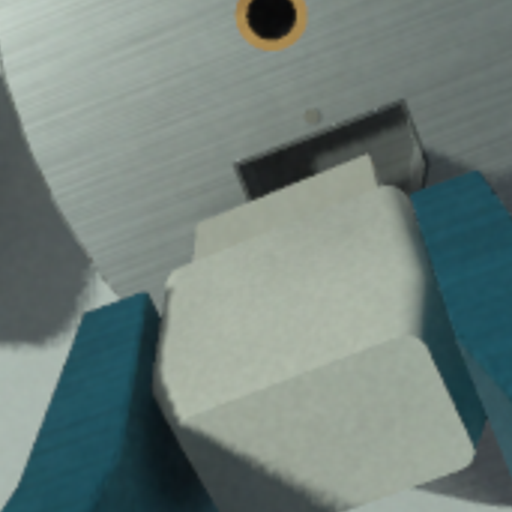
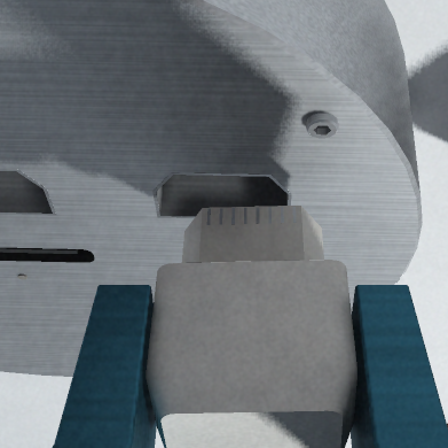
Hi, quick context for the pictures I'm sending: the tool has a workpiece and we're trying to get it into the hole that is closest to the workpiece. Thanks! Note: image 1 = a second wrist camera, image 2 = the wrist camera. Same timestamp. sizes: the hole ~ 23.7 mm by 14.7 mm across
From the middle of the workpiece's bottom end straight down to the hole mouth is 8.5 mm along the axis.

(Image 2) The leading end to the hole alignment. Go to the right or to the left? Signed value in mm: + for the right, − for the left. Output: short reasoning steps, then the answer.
Leading end at x=253, y=234, hole at x=222, y=197
Gap along the axis ≈ 8.5 mm
Pushed straight in, it lands at x=254, y=191
Its miss has a component of 31.8 px to the right
Scale that way ≈ 5.57 px/mm
Offset = 31.8 / 5.57 = 5.7 mm
Final answer: -5.7
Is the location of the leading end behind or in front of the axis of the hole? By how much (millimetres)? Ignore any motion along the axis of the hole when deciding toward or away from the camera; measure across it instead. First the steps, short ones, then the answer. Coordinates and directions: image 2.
Image 2: leading end at x=253, y=234, hole at x=222, y=197
Image 1: leading end at x=304, y=234, hole at x=338, y=184
Let g be the gap along the axis, d the offset away from image 2's camera, and s the offset to the right in image 2
s ≈ 5.7 mm
In image 2 it looks 6.0 mm out along the axis: 0.86 g + 0.51 d - 0.01 s = 6.0
In image 1 it looks 5.8 mm out along the axis: 0.27 g - 0.94 d + 0.22 s = 5.8
Solving: g = 8.5 mm, d = -2.4 mm
Final answer: in front, 2.4 mm
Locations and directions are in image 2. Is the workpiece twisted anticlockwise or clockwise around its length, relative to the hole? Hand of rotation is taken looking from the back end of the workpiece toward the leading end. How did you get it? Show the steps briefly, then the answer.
Across its leading end, its midline runs from x=185, y=235 to x=321, y=232
Matched to the hole, that would run from x=185, y=233 to x=321, y=234
So it's rolled about 2° anticlockwise
Final answer: anticlockwise
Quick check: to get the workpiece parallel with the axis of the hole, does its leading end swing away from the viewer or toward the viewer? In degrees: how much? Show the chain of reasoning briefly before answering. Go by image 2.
If it were straight, the workpiece would be seen about 62° from end-on
It's seen about 50° from end-on
Its back end leans 62 - 50 = 12° toward the viewer, so its leading end points away from the viewer
Final answer: toward, 12°
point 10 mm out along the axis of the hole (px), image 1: x=341, y=206
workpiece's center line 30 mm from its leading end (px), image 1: x=320, y=391
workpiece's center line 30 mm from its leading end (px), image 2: x=253, y=394
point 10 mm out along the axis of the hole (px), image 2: x=219, y=247
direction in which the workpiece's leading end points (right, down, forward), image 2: [0.00, -0.65, 0.76]
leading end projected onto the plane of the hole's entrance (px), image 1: x=305, y=214
